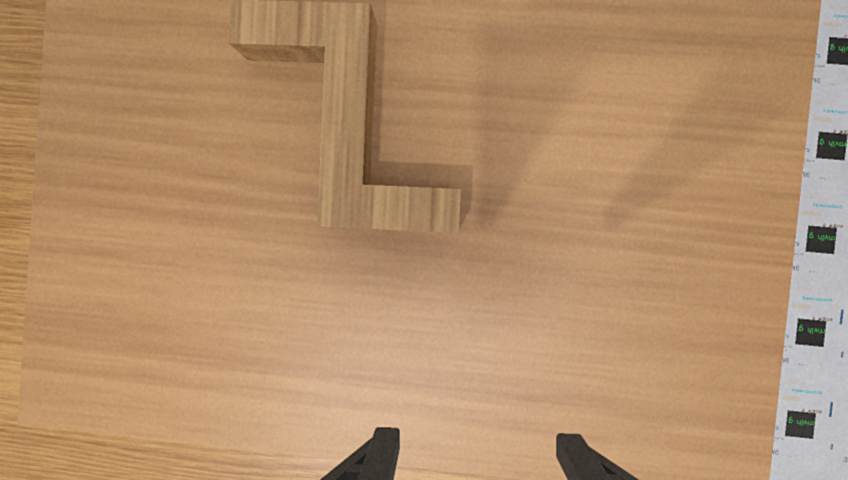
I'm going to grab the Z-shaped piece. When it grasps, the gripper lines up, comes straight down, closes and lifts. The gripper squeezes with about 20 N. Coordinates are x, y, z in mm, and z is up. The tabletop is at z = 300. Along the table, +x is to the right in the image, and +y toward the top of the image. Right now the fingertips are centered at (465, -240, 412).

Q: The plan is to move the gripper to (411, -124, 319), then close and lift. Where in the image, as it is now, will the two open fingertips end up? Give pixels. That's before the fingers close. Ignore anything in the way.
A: (305, 111) and (395, 112)

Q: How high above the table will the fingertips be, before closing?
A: 19 mm

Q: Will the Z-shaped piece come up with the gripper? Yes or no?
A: Yes
